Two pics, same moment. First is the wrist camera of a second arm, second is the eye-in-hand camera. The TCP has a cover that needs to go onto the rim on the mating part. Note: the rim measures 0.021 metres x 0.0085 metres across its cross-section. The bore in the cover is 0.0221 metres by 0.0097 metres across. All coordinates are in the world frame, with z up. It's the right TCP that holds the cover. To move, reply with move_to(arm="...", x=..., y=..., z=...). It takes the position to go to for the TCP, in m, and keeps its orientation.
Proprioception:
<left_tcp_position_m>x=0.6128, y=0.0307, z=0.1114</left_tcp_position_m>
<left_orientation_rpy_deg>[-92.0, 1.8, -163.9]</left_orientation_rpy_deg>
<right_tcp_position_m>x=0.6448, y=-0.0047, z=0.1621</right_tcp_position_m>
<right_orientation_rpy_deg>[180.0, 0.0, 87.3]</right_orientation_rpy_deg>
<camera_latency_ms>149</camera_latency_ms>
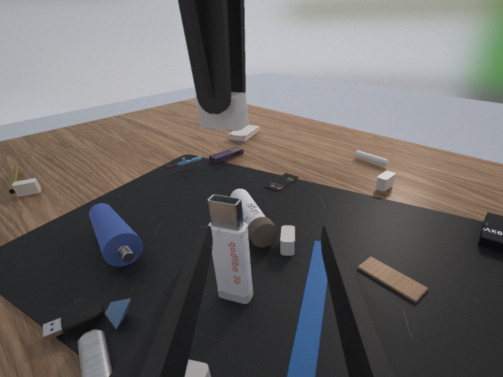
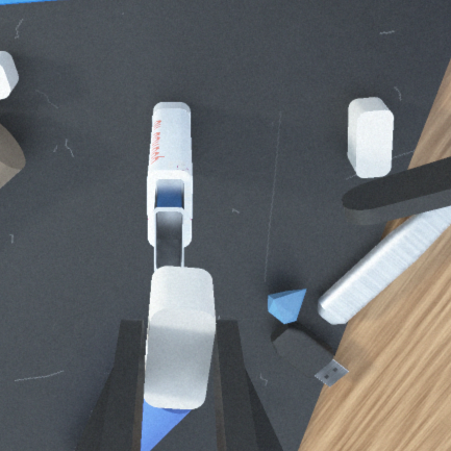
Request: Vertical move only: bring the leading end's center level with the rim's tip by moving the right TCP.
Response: move_to(arm="right", x=0.6448, y=-0.0047, z=0.1128)

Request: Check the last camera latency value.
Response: 149 ms
